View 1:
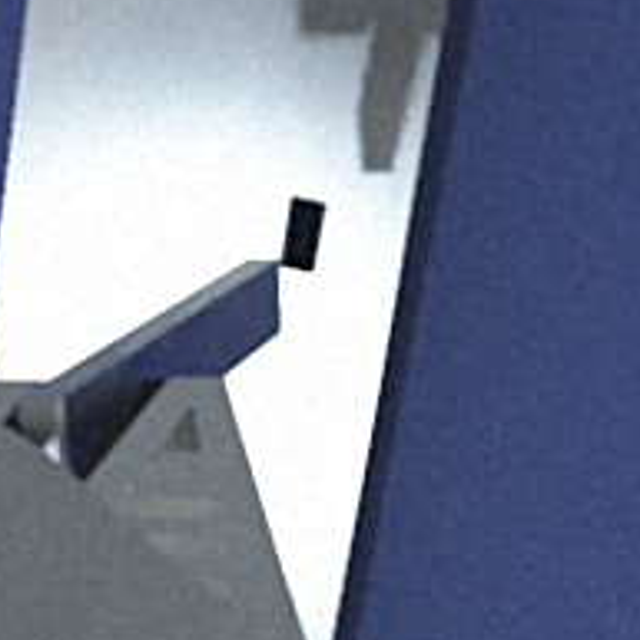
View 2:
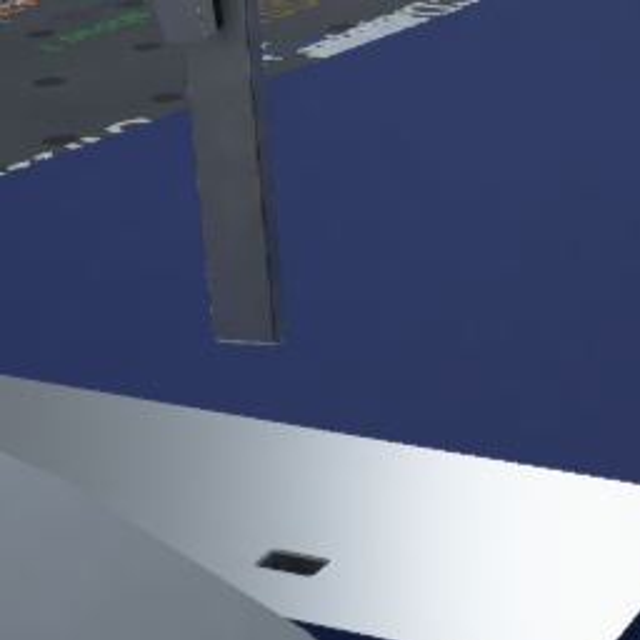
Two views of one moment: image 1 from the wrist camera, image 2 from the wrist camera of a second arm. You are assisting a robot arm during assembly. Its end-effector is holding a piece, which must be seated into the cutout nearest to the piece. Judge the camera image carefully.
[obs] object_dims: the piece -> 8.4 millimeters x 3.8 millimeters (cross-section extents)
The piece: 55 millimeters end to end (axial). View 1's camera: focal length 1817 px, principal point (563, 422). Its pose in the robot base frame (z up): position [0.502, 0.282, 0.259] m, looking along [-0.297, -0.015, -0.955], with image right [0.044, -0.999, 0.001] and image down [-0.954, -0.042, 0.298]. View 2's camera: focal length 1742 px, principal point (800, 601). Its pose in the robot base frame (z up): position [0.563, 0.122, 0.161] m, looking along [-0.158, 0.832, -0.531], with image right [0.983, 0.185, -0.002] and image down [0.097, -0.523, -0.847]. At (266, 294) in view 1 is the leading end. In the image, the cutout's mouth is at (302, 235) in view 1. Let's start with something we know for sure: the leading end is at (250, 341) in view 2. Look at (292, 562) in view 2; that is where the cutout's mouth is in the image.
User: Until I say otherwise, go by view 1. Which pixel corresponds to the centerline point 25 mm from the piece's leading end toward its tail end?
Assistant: (180, 354)
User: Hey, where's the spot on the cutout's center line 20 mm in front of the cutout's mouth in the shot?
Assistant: (278, 270)
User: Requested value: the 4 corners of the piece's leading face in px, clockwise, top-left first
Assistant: (251, 259), (278, 260), (281, 330), (254, 328)
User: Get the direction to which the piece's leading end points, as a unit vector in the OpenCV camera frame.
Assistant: [0.17, -0.29, 0.94]
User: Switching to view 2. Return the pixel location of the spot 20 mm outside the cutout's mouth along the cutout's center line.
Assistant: (268, 432)
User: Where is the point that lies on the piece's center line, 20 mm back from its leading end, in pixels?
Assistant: (235, 181)
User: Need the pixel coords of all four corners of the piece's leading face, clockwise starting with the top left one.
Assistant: (217, 342), (227, 336), (284, 340), (274, 345)
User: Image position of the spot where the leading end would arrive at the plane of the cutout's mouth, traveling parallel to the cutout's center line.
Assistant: (291, 565)
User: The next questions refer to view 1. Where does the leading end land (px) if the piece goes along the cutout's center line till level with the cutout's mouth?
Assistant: (308, 233)
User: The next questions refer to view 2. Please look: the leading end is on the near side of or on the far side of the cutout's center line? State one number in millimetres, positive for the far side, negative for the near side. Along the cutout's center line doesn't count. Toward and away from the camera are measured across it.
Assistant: -0.7
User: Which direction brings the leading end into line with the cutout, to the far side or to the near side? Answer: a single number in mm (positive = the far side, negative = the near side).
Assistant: 0.7
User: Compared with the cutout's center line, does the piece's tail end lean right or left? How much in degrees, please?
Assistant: 5° right
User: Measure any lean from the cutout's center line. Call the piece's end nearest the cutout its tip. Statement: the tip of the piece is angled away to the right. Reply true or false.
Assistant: false
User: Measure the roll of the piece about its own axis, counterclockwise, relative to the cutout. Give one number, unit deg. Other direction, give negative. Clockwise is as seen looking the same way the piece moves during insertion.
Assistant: 12
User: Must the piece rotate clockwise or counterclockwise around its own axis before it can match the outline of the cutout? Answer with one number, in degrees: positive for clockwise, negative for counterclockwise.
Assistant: 12
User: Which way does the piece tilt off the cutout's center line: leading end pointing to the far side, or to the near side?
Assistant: near side
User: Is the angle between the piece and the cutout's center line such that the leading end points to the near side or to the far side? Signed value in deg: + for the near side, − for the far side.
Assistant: 8
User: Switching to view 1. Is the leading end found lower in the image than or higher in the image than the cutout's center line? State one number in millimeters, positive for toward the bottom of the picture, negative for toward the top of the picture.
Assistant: -0.3
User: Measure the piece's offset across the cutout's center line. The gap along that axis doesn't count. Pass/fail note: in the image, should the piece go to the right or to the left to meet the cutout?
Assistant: To the left
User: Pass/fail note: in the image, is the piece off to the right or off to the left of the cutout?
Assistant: Off to the right
